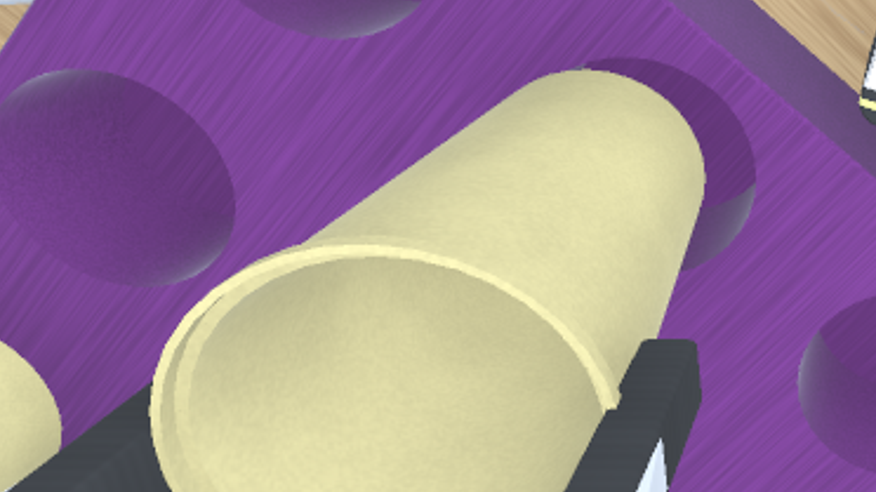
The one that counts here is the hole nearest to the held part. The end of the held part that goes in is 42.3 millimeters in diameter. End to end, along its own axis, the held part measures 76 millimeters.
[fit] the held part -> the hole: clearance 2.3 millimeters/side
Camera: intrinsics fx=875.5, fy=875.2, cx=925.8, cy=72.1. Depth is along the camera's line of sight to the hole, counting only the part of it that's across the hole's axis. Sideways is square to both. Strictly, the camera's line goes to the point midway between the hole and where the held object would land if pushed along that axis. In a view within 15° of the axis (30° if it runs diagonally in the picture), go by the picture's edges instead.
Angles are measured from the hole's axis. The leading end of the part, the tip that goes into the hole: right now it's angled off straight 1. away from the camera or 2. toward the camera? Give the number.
1

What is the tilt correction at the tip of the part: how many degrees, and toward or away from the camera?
3° toward the camera

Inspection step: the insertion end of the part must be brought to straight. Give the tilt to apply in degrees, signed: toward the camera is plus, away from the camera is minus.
3°

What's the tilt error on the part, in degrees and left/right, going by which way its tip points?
2° left

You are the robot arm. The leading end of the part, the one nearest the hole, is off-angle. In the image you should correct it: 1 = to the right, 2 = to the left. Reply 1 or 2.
1

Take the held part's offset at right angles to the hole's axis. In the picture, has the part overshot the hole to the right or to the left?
It has overshot to the left.

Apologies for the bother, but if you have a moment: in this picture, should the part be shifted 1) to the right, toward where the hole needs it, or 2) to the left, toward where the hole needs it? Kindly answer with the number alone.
1

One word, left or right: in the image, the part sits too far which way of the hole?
left
